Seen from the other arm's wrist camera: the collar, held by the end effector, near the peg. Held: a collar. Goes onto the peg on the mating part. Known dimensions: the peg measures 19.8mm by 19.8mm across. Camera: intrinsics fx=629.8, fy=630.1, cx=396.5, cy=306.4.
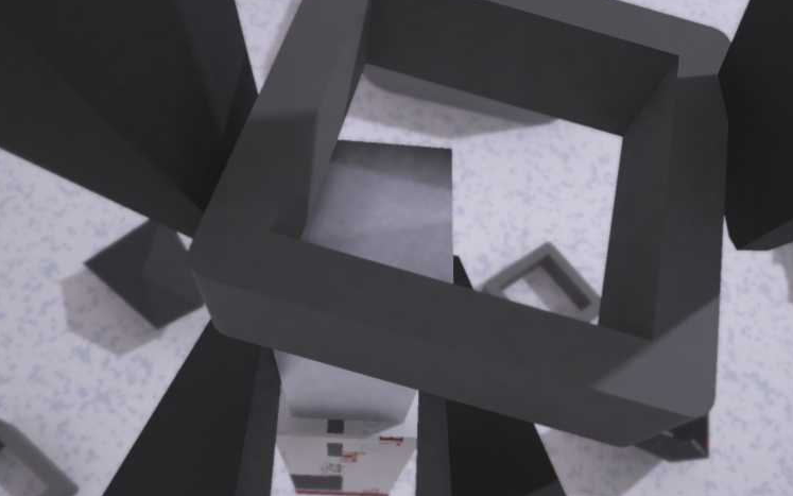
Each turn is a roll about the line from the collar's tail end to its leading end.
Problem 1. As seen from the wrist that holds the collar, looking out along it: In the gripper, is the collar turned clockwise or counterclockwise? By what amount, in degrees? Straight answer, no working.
13° clockwise

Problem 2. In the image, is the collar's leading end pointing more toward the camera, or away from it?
away

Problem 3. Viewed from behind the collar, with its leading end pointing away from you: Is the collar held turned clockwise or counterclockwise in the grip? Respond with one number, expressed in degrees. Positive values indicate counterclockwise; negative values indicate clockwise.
-13
